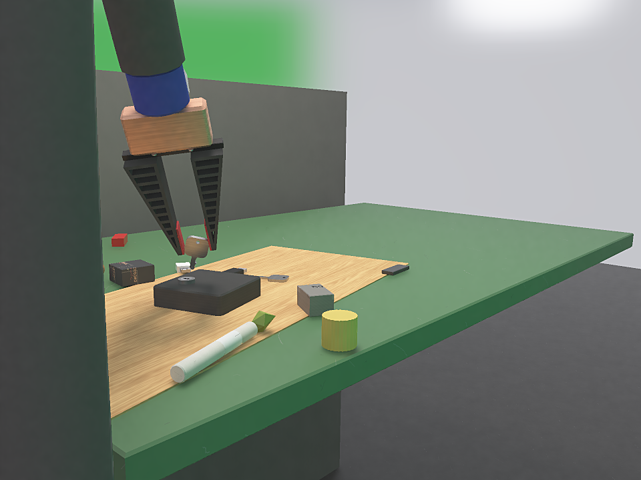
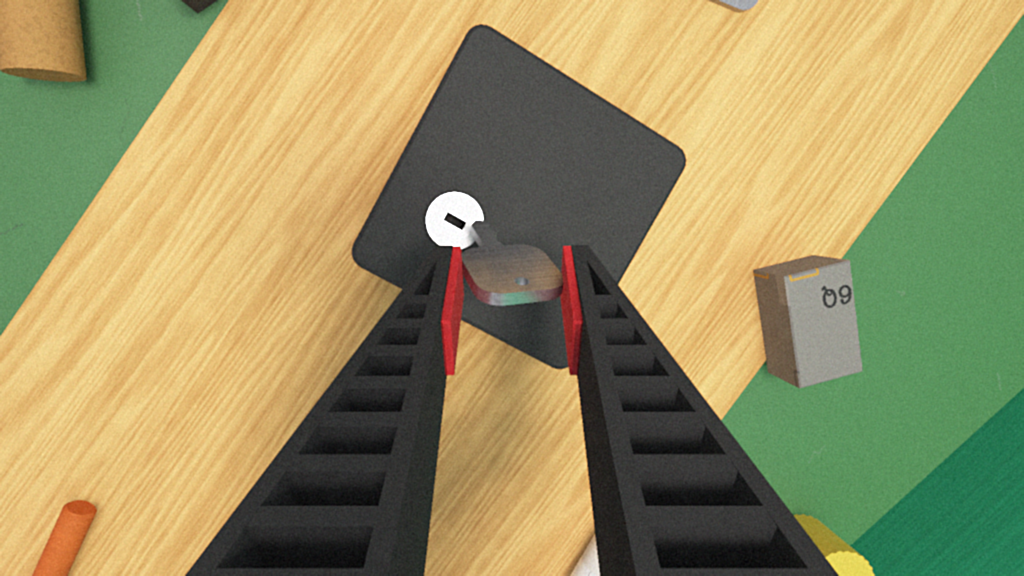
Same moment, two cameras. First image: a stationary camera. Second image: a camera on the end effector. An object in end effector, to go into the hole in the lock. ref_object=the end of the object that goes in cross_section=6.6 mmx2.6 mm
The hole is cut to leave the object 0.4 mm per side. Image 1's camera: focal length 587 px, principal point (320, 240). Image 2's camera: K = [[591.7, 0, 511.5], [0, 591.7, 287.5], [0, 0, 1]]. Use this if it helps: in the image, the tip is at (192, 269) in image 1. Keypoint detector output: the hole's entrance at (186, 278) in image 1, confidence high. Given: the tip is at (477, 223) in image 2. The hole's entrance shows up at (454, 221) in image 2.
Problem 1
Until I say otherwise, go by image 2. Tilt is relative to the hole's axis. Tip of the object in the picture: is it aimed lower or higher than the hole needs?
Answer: higher
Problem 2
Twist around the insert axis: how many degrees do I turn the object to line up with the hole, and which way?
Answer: 29°, clockwise
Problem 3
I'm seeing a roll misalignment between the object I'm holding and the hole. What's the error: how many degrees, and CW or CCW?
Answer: 29° CCW
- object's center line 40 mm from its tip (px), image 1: (198, 239)
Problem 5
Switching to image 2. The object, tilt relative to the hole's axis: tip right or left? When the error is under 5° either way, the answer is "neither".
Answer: left
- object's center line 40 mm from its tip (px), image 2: (524, 291)
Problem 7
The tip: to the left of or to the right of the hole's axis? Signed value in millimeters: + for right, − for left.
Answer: +6.6
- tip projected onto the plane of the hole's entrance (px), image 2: (475, 222)
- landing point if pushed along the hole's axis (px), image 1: (192, 278)
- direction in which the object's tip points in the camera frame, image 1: [-0.28, 0.80, 0.53]
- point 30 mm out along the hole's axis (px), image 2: (459, 225)
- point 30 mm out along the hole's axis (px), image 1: (185, 251)
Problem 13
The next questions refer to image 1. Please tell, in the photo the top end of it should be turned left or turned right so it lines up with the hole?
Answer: left
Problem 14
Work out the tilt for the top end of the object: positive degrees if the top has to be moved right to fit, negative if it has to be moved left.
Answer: -10°
